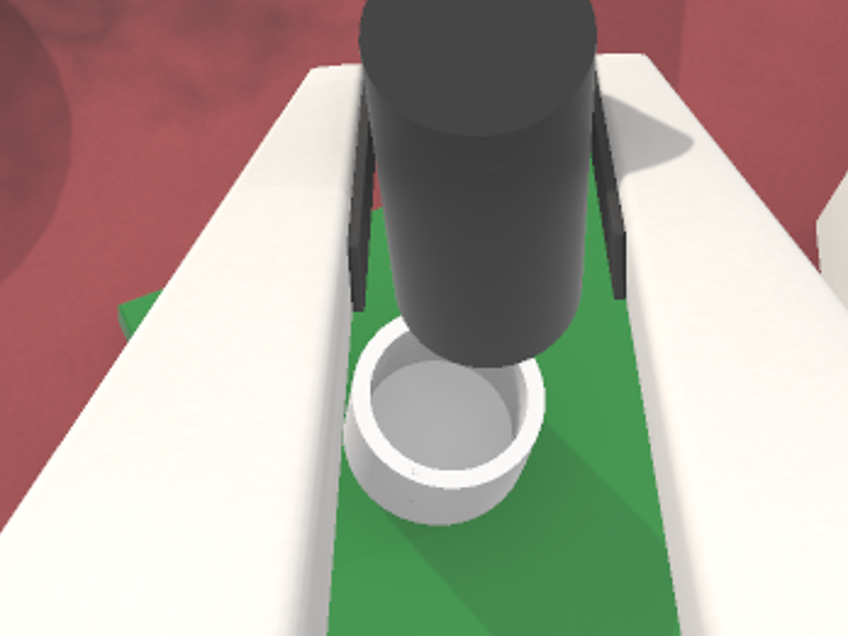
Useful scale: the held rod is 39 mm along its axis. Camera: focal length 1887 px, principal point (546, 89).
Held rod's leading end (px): (488, 280)
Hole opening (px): (449, 394)
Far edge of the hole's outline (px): (471, 325)
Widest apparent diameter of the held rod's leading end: 188 px
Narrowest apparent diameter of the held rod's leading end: 170 px
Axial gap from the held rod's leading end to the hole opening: 40.8 mm
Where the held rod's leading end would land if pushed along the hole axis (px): (433, 450)
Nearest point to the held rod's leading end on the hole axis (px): (506, 216)
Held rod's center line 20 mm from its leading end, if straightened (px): (525, 167)
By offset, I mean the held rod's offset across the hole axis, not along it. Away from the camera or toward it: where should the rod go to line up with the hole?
Away from it
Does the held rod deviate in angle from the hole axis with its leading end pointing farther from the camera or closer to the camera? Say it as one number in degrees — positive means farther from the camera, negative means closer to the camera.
3
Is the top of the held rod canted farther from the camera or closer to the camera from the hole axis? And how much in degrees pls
3° closer
